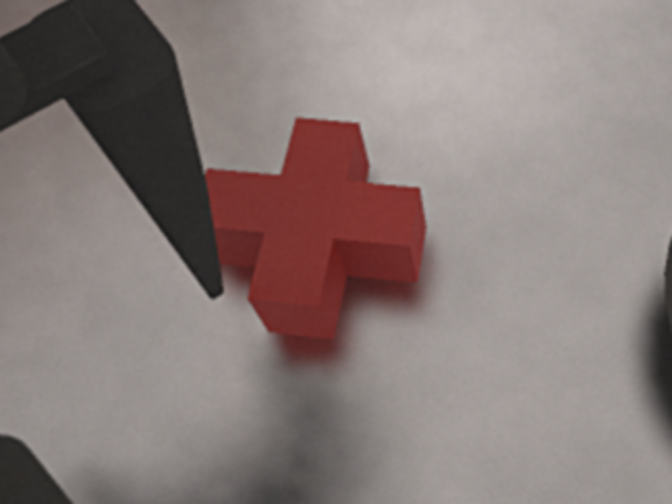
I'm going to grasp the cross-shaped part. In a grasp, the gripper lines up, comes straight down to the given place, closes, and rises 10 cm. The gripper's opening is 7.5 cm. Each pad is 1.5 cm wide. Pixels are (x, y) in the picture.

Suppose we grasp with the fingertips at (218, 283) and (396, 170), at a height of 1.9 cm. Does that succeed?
Yes
